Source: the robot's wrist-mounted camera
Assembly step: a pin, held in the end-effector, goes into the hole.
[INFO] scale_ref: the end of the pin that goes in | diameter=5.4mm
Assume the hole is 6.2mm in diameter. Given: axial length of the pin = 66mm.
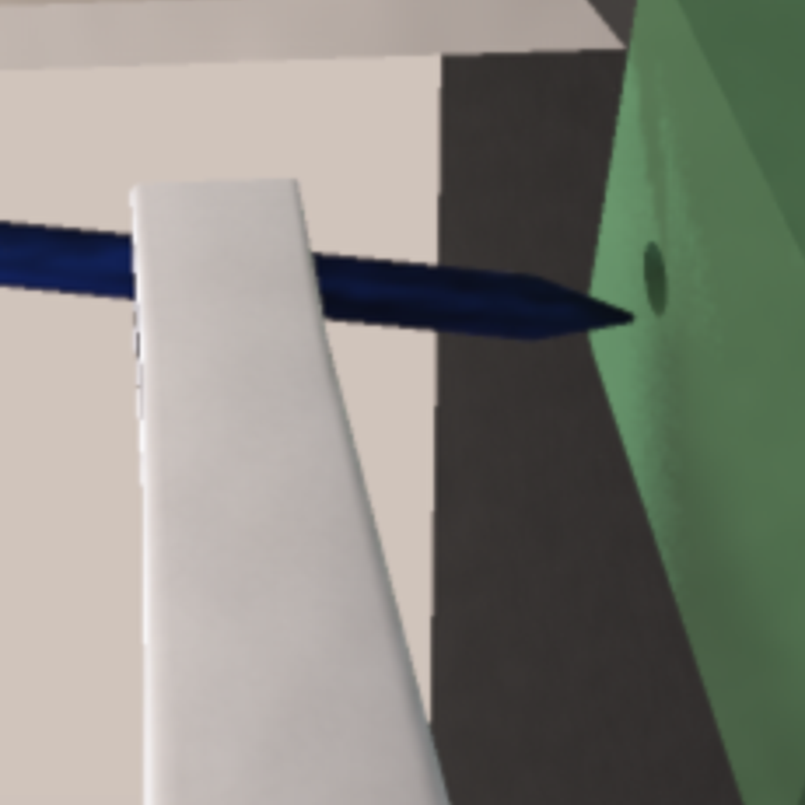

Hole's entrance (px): (655, 278)
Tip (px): (633, 318)
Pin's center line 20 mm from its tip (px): (386, 293)
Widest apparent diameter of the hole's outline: 76 px
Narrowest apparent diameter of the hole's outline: 22 px
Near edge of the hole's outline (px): (666, 277)
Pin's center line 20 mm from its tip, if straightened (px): (388, 327)
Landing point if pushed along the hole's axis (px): (671, 316)

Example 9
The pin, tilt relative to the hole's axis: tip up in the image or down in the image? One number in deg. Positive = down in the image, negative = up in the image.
8

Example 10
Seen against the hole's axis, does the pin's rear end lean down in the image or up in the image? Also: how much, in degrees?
8° up

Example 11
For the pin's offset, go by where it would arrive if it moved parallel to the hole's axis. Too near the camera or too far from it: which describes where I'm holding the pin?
Too near the camera.

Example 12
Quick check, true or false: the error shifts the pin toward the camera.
True

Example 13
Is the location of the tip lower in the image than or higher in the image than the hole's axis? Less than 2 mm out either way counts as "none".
Lower

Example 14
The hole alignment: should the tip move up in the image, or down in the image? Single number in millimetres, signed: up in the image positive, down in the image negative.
3.1
